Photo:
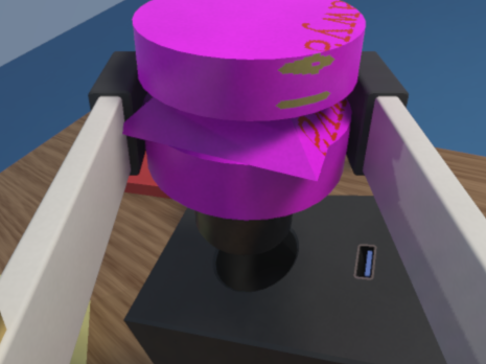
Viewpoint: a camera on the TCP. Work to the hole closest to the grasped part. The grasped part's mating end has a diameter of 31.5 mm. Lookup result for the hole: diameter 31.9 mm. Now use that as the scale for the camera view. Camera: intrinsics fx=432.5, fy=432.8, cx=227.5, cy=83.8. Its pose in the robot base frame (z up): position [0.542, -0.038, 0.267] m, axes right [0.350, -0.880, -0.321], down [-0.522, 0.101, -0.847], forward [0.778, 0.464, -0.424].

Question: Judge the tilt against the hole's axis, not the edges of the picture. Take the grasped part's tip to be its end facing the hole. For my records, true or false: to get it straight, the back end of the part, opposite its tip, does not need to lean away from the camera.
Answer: False
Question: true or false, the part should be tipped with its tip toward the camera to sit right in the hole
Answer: true
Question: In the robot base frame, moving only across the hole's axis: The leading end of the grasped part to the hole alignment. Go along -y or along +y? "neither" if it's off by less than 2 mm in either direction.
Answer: +y
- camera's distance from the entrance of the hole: 17.5 cm
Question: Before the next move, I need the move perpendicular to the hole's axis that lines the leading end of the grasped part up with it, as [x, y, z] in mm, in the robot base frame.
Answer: [7.8, 6.8, 0.0]
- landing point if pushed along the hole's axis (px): [265, 271]
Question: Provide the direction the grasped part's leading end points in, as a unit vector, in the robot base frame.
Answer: [-0.11, 0.30, -0.95]
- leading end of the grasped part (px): [243, 218]
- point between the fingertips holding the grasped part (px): [244, 89]
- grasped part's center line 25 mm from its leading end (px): [244, 156]
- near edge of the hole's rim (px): [268, 284]
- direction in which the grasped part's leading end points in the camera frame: [0.00, 0.89, 0.46]
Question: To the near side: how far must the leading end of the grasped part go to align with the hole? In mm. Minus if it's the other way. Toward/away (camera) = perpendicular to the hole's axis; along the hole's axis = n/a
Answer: -10.3
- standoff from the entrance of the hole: 26.0 mm
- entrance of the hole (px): [254, 251]
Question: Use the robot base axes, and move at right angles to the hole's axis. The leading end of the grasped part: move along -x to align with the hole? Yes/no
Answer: no
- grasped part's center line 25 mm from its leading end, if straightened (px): [218, 160]
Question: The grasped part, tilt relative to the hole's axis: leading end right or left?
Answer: left
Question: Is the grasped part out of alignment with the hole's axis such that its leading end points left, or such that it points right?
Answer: left
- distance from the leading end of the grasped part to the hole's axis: 10.3 mm
